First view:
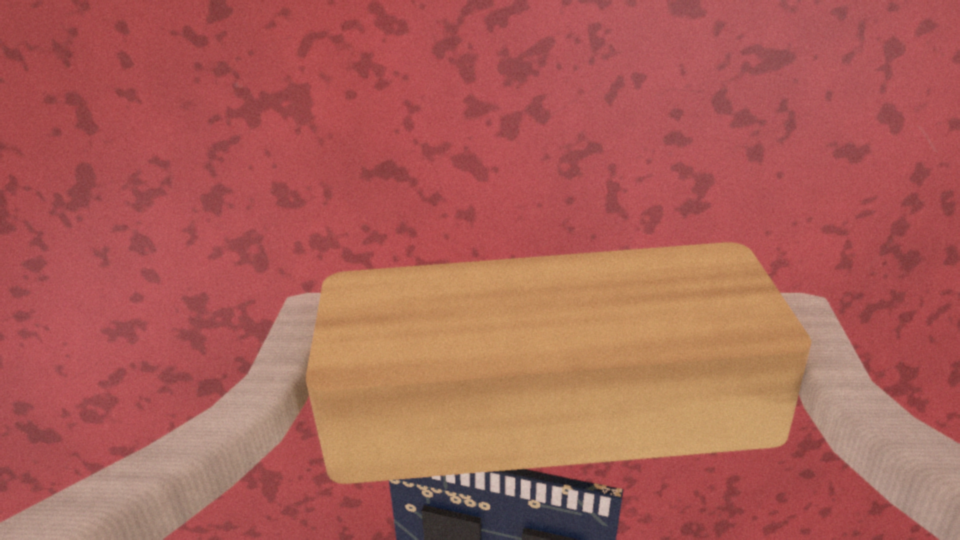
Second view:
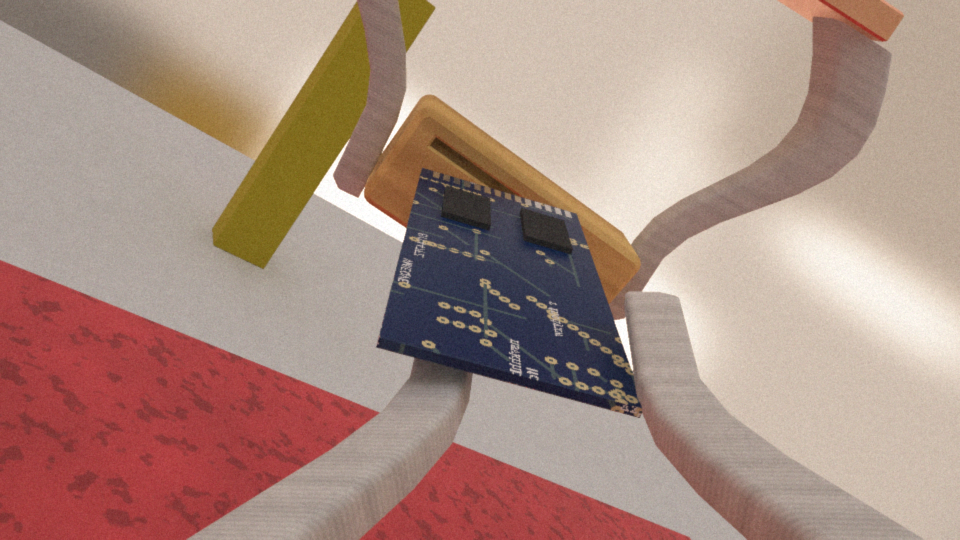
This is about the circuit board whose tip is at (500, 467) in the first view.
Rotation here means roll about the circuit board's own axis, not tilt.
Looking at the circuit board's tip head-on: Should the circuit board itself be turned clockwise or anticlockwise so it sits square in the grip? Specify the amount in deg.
19.8° clockwise
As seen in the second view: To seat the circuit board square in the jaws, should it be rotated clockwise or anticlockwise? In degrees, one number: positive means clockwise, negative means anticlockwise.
-19.8
